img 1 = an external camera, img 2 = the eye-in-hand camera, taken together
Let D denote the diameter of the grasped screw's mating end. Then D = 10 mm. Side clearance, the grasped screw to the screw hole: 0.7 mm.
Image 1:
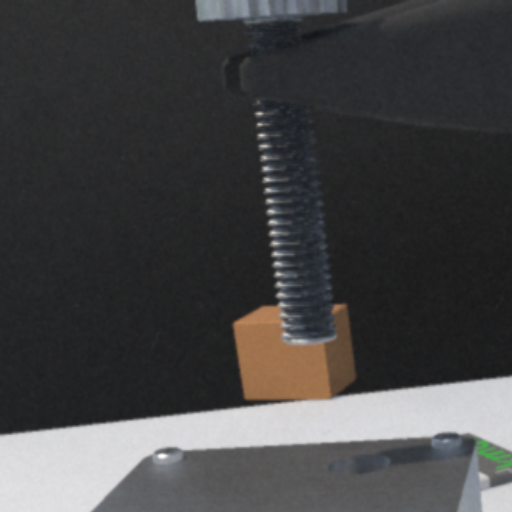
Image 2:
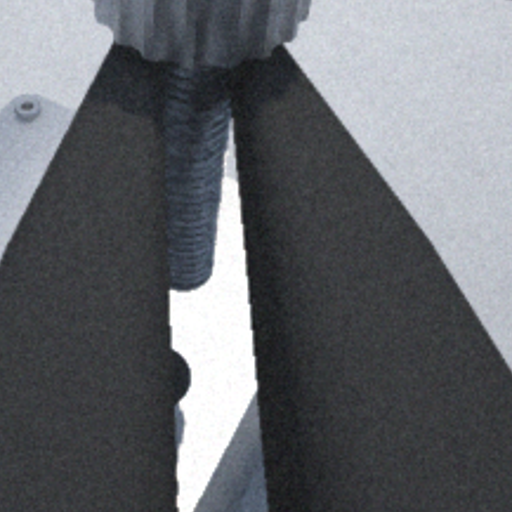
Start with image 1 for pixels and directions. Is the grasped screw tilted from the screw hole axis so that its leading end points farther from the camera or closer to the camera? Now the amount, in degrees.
Closer, 1°
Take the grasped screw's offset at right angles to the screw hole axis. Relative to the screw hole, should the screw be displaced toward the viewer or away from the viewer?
Toward the viewer
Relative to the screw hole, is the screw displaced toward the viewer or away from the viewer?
Away from the viewer
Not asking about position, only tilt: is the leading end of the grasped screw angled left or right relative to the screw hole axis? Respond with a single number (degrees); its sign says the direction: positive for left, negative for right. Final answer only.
1
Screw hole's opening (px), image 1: x=359, y=464
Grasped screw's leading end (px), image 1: x=309, y=339
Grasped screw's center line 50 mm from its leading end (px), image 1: x=275, y=31
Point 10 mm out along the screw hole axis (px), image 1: x=352, y=411
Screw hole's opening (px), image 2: x=157, y=376
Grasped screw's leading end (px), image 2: x=181, y=265
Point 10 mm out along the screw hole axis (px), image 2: x=158, y=343
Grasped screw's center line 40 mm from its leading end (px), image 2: x=194, y=74
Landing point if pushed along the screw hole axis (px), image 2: x=177, y=348
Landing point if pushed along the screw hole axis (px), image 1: x=326, y=465
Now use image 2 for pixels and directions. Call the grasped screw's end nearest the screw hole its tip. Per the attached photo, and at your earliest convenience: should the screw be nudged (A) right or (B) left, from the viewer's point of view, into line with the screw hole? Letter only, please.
B
